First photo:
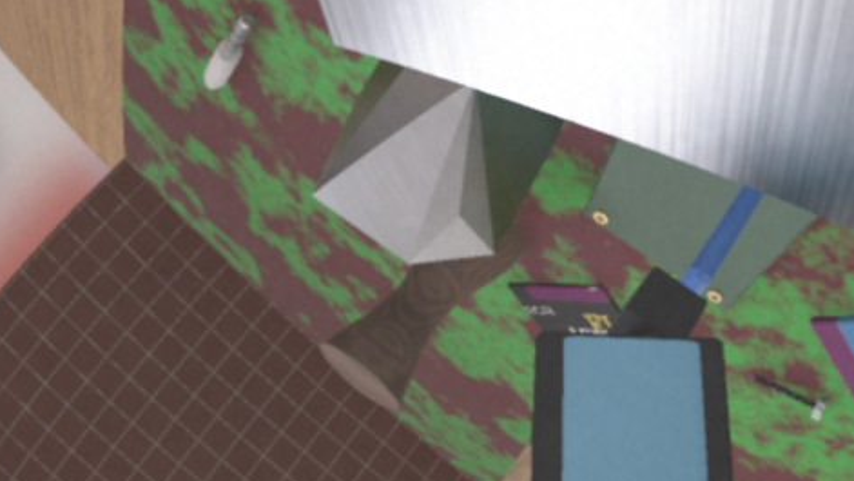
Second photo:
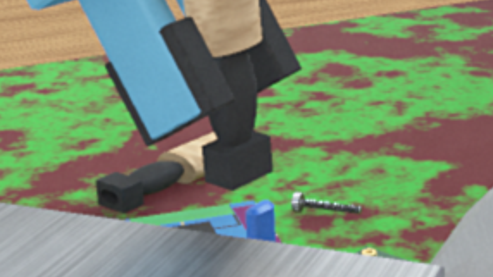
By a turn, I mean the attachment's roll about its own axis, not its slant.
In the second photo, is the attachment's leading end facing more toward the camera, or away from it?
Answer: Away
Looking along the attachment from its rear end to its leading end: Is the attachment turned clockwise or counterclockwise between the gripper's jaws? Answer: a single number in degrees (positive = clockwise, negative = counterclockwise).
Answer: 11
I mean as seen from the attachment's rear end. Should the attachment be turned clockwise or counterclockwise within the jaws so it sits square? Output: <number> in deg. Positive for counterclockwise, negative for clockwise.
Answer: 11
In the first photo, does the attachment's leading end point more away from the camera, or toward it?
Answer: Away
